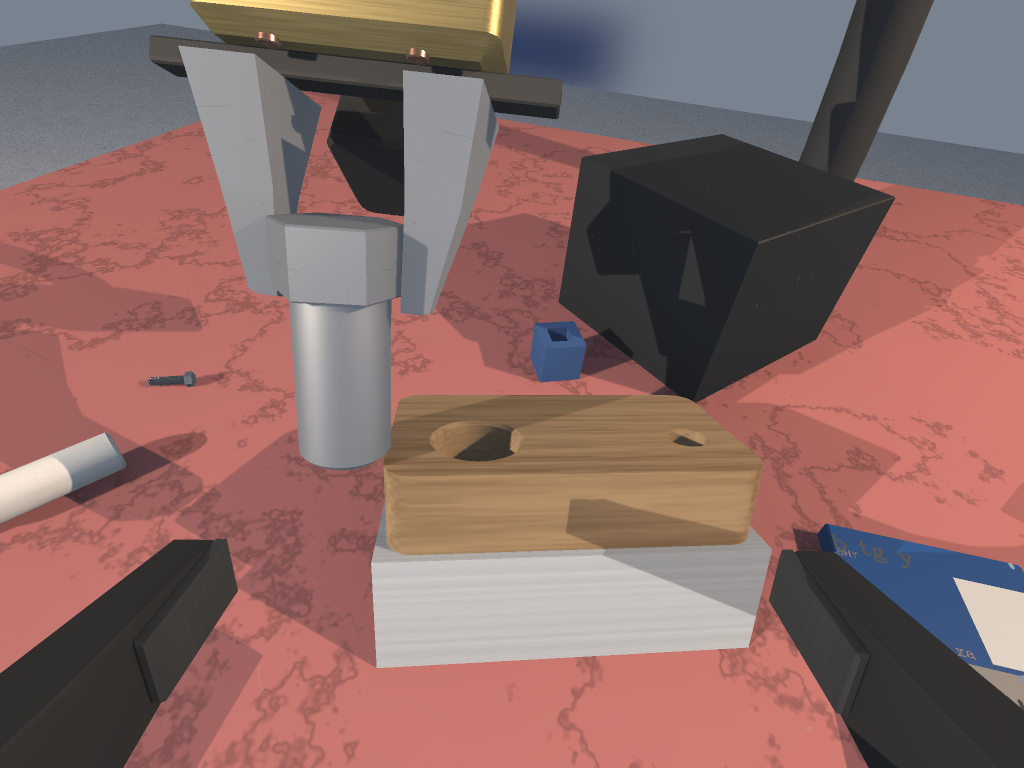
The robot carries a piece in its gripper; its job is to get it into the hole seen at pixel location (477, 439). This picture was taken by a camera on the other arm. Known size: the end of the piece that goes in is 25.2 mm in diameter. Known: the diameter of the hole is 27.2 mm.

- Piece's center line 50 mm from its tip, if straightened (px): (334, 276)
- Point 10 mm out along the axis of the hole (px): (477, 409)
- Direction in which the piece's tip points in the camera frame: [-0.09, 0.92, 0.37]
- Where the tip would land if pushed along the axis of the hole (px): (346, 453)
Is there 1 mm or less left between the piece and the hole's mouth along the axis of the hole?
Yes
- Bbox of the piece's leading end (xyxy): [307, 433, 383, 470]
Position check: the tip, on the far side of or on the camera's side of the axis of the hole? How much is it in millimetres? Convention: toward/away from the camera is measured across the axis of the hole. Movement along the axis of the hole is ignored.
Camera's side, 6 mm
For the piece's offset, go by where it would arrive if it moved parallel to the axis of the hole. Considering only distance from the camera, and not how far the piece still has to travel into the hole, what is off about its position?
It is too close to the camera
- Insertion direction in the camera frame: [-0.04, 0.94, 0.33]
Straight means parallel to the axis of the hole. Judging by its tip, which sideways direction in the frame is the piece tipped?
Left
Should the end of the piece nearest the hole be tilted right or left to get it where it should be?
right
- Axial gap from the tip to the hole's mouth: 1 mm
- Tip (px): (346, 450)
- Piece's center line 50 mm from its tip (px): (340, 278)
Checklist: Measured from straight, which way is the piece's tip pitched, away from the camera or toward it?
The tip is pitched 3° away from the camera.
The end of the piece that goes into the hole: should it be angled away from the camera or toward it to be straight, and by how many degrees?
Toward the camera, 3°
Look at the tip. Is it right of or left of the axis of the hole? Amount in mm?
Left, 39 mm
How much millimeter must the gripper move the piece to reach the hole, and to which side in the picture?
39 mm to the right
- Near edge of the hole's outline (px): (482, 459)
